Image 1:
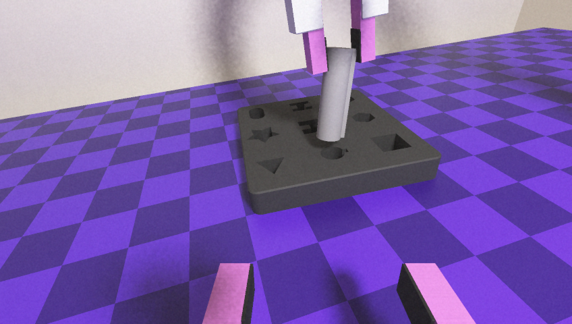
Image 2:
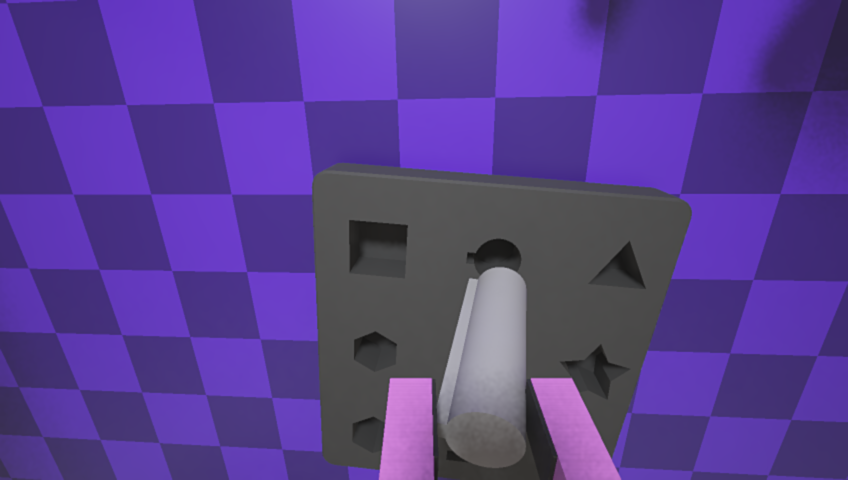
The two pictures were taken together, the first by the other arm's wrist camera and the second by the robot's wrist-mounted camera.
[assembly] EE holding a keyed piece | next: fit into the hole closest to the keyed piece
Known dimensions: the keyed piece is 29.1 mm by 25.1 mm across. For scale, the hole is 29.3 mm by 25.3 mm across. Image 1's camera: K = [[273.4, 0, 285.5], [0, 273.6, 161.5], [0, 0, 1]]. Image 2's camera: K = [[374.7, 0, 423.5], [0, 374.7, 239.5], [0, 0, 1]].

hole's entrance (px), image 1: (332, 152)
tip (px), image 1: (328, 137)
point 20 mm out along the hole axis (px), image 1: (332, 136)
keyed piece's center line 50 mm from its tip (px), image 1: (334, 88)
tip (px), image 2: (500, 288)
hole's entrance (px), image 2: (497, 260)
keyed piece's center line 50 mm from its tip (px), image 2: (493, 357)
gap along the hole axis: 0.014 m
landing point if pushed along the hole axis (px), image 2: (497, 276)
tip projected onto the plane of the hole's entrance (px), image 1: (328, 148)
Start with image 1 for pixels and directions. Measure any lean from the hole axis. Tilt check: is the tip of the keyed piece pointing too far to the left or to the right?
left
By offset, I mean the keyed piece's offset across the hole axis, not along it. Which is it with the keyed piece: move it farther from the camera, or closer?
Move it closer to the camera, 8 mm.
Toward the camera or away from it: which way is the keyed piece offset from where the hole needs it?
Away
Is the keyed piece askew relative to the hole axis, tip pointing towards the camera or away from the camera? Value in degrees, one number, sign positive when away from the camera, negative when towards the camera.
-9.4
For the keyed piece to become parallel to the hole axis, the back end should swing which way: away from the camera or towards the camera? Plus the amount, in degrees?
towards, 9.4°
